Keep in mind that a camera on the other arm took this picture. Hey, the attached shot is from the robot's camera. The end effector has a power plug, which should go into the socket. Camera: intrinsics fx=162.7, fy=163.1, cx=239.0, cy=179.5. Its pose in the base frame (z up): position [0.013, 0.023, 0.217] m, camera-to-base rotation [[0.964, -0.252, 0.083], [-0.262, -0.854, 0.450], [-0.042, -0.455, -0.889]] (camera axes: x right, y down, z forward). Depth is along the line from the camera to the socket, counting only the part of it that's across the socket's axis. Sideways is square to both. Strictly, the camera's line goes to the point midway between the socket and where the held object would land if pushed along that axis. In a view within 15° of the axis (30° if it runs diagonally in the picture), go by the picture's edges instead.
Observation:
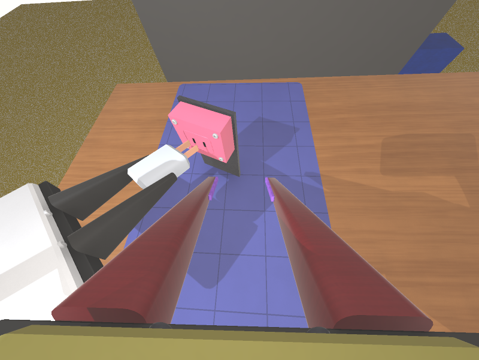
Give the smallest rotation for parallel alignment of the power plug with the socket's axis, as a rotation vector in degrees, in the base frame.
[6, -5, 15]
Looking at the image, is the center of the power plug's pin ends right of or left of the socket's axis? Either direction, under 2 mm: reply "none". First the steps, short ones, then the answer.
Tip at (193, 144), socket at (199, 142)
Gap along the axis ≈ 5.9 mm
Pushed straight in, it lands at (196, 140)
Its miss has a component of 3.1 px left
Scale that way ≈ 1.03 px/mm
Offset = 3.1 / 1.03 = 3.0 mm
Final answer: Left
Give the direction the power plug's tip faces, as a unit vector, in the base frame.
[0.81, 0.57, -0.13]
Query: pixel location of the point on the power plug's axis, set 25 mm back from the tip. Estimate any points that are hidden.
(173, 159)
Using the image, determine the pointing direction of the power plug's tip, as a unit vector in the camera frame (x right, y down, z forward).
[0.64, -0.63, 0.43]
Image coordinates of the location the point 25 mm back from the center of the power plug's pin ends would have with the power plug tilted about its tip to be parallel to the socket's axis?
(179, 163)
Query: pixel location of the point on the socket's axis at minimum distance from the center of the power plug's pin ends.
(196, 146)
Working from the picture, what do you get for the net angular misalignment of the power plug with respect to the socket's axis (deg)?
16
